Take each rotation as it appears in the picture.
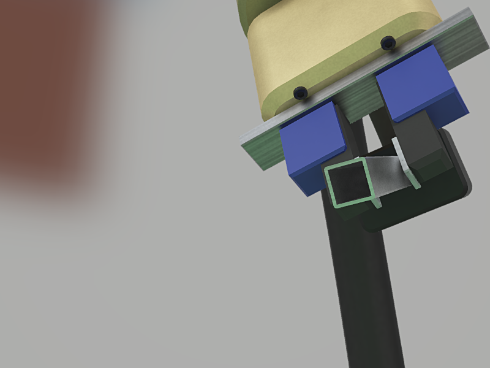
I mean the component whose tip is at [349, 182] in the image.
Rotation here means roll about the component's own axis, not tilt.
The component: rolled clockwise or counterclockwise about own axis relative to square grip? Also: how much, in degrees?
Clockwise, 12 deg
